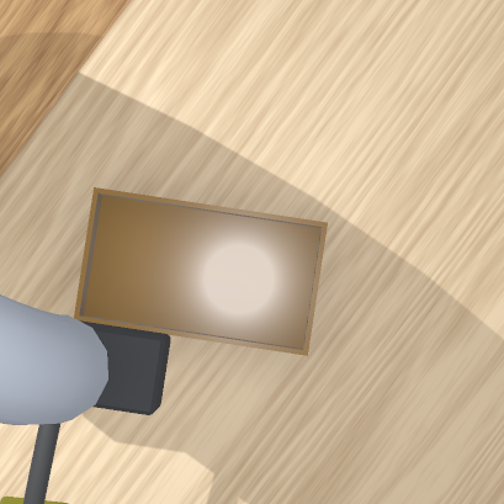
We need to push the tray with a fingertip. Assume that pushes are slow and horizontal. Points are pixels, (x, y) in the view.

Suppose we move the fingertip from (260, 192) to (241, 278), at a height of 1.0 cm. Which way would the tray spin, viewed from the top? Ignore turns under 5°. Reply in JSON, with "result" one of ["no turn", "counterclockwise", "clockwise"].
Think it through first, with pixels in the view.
In the view, it goes mostly down.
The center of mass is at (202, 271).
The push's line passes right of the center of mass.
Pushing down, right of the center of mass, turns it clockwise.
Answer: {"result": "clockwise"}
